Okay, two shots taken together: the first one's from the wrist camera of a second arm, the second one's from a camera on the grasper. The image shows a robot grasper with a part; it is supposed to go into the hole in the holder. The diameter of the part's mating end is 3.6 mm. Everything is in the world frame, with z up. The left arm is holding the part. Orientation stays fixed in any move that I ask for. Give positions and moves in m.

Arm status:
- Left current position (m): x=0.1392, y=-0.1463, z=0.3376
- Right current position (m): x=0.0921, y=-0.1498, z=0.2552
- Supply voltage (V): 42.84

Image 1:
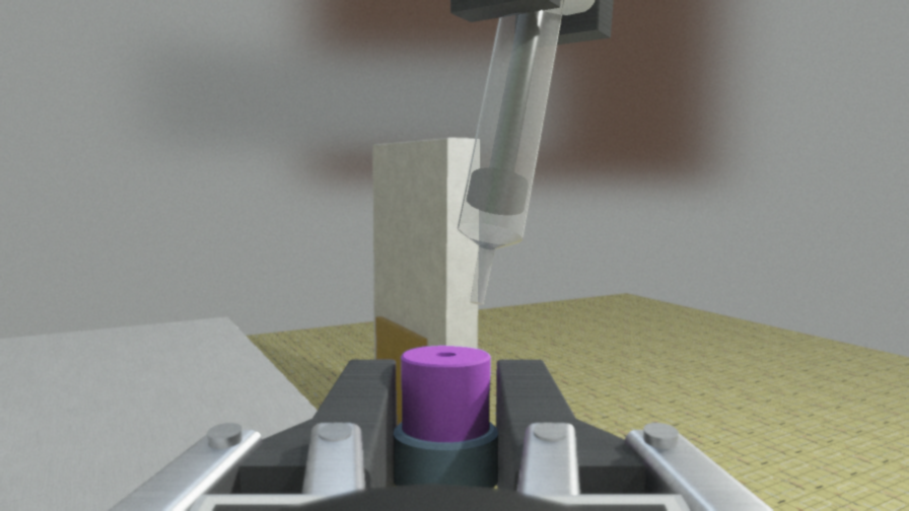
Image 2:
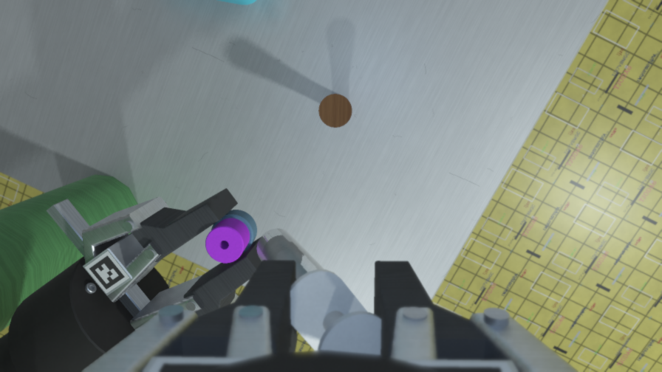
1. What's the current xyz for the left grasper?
x=0.1392, y=-0.1463, z=0.3376
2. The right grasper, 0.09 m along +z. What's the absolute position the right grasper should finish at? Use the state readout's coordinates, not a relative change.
x=0.0921, y=-0.1498, z=0.3452
